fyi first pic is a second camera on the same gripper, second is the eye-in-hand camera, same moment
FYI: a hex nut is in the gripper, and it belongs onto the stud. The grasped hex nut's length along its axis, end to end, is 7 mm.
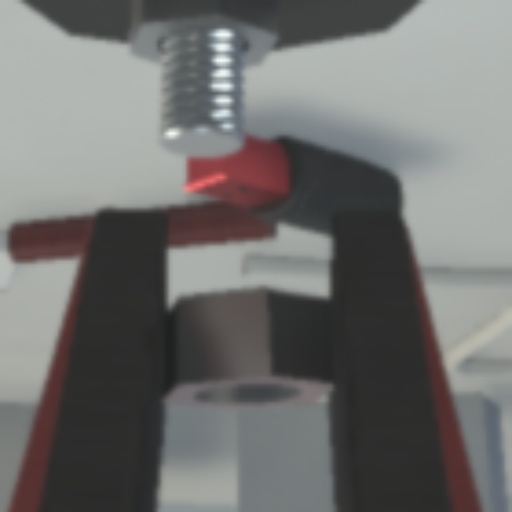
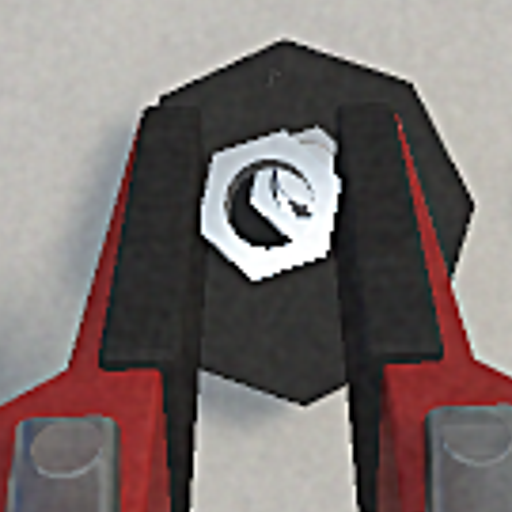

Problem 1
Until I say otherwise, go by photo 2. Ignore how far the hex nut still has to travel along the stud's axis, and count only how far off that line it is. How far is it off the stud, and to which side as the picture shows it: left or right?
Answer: 3.9 mm to the left

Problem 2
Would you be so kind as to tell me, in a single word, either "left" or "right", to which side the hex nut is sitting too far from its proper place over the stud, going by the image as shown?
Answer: left

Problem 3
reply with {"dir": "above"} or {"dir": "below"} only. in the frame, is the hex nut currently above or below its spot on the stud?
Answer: {"dir": "below"}

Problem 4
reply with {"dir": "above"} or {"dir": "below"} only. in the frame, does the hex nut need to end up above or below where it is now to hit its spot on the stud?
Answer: {"dir": "above"}

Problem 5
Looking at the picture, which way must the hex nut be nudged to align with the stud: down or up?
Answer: Up

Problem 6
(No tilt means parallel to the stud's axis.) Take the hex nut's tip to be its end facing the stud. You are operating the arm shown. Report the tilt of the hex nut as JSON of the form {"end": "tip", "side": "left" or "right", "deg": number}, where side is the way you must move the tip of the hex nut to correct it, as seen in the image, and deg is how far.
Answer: {"end": "tip", "side": "left", "deg": 2}
